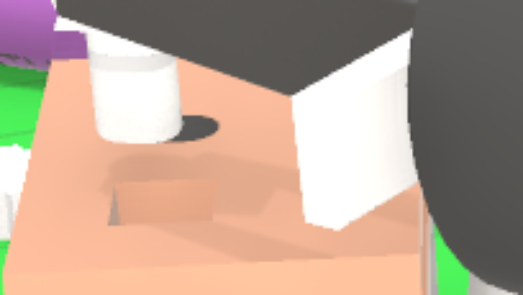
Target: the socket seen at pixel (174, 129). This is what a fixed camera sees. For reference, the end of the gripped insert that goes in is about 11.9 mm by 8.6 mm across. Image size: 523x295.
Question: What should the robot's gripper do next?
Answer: Swing the gripped insert's back end 3° to the far side, pivoting on its tip. Twist it 13° counterclockwise, as seen from its back end. Move the gripped insert 0.47 cm right and 1.09 cm to the far side. Then guide it straight in.
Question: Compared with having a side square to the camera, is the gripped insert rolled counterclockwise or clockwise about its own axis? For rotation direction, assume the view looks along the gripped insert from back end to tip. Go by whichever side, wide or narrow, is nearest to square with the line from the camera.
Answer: Clockwise
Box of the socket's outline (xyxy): [129, 115, 219, 143]
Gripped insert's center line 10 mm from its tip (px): (132, 62)
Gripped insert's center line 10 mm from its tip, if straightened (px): (133, 61)
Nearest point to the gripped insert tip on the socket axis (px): (171, 96)
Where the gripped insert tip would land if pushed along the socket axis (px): (143, 162)
